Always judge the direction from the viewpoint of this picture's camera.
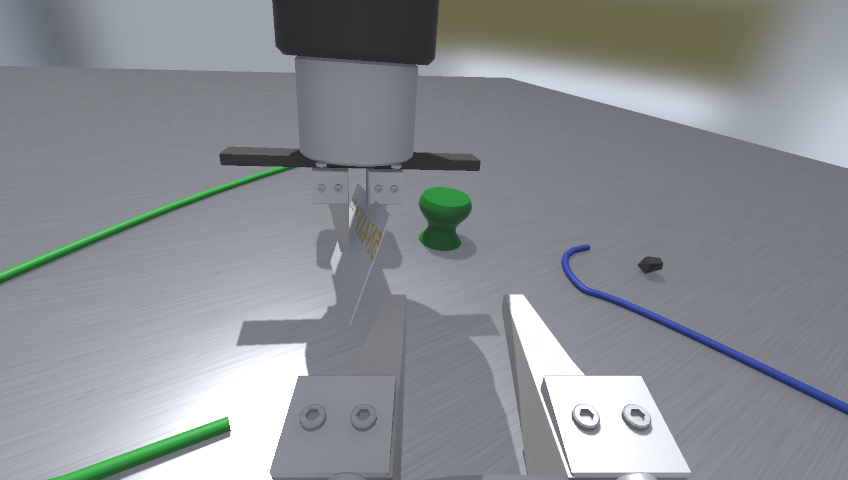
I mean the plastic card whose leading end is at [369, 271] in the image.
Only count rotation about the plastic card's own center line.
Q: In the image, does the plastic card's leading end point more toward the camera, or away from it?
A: toward
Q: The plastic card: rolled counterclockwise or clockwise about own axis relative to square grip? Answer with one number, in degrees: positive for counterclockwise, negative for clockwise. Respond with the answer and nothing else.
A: -19
